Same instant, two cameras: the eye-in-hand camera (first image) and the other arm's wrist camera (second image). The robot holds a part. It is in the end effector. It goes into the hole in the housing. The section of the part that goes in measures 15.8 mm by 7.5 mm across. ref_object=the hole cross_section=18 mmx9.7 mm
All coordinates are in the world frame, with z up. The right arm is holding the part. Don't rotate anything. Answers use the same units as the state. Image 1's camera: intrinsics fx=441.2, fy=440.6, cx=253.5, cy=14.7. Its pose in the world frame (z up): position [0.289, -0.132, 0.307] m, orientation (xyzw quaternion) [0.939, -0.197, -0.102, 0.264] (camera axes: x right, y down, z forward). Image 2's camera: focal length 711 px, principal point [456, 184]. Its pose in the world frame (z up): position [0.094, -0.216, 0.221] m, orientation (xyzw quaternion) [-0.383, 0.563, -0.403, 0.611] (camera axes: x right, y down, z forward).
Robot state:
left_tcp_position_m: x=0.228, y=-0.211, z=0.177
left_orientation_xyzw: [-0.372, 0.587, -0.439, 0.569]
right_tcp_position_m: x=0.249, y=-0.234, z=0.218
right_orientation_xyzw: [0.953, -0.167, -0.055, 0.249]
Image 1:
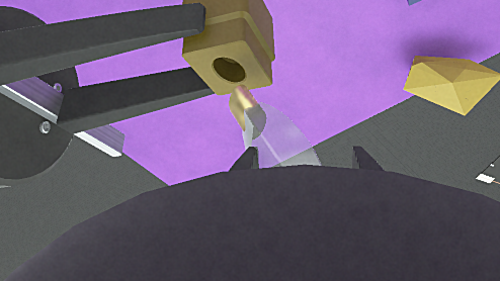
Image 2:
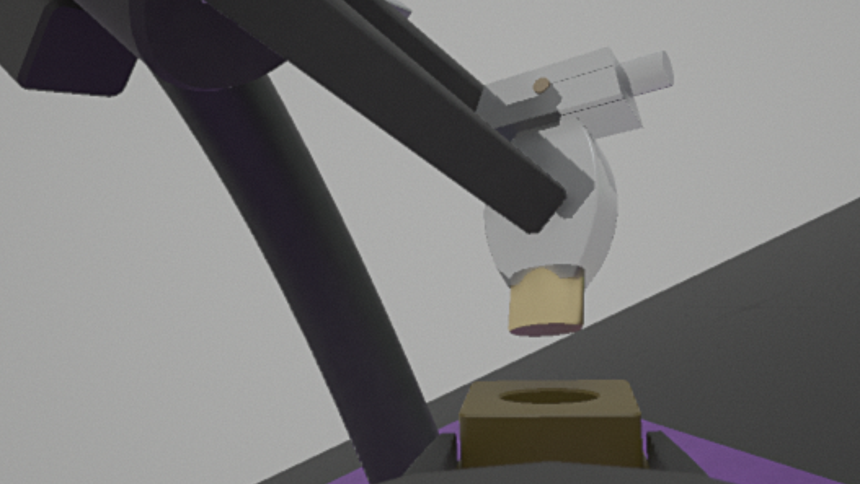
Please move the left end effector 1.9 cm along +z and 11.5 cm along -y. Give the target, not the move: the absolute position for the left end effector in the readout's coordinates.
x=0.228, y=-0.326, z=0.196

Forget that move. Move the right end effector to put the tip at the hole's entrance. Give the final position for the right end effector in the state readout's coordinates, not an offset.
x=0.246, y=-0.230, z=0.207
